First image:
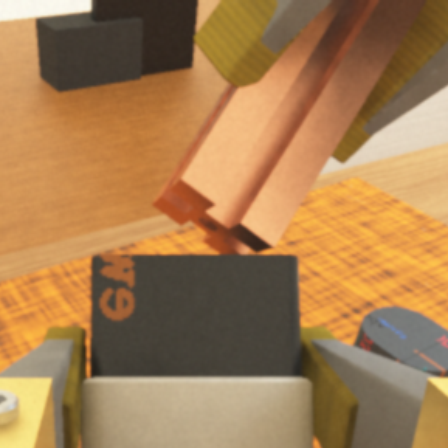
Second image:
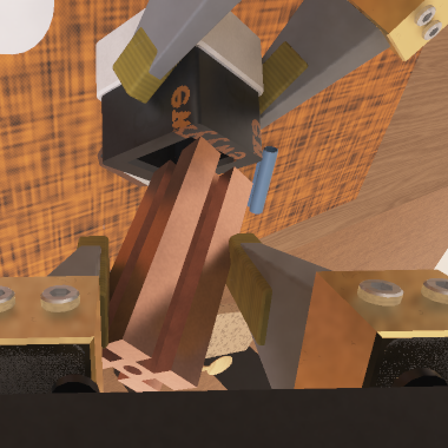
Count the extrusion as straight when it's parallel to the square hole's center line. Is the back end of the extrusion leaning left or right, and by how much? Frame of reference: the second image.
Left, 16°

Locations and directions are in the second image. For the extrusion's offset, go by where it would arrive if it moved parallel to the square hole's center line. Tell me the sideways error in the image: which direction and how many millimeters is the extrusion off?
Right, 5 mm

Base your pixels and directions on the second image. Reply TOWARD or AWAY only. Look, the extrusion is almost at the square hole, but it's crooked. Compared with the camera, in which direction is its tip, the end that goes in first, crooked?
AWAY

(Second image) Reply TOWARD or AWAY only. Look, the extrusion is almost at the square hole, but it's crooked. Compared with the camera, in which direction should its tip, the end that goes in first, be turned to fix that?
TOWARD

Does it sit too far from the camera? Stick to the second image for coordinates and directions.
No.

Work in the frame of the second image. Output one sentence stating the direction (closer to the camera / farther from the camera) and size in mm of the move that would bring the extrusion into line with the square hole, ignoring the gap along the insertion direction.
Move it 8 mm farther from the camera.

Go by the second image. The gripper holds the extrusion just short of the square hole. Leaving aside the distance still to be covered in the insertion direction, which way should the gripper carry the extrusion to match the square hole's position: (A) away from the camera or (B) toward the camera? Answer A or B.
A

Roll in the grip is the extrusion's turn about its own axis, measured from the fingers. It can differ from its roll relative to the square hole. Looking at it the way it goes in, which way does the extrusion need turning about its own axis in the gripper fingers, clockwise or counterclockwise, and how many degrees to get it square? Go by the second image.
35° counterclockwise

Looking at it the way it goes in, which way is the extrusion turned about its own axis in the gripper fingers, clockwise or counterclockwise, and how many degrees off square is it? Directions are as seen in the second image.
35° clockwise

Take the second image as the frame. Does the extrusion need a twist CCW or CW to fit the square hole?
It needs a 14° twist CW.
